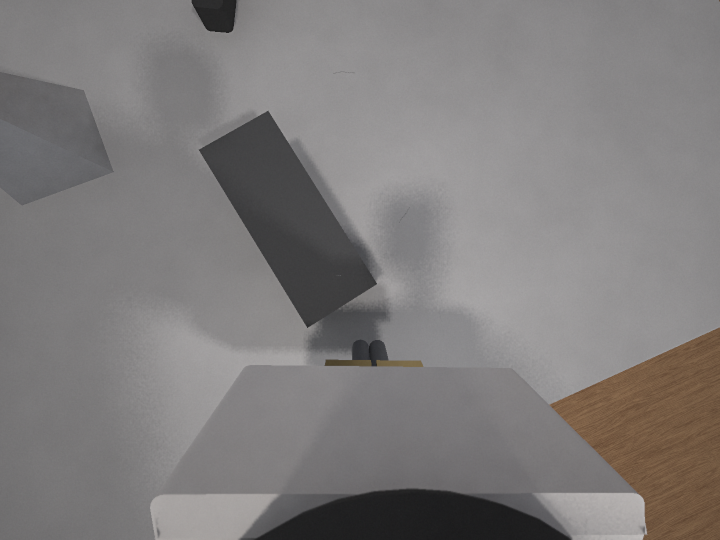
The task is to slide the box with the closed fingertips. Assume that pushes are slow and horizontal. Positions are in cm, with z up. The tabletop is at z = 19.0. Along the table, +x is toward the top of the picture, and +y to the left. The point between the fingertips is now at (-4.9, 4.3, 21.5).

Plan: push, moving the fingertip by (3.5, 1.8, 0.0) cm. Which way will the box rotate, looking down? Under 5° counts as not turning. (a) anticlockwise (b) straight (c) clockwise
b

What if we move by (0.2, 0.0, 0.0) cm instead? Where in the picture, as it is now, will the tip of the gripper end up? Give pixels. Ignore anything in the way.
(368, 351)

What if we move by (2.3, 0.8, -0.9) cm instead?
(352, 309)

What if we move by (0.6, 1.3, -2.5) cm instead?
(345, 334)

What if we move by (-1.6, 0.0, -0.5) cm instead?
(368, 383)

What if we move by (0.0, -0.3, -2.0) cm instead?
(370, 346)
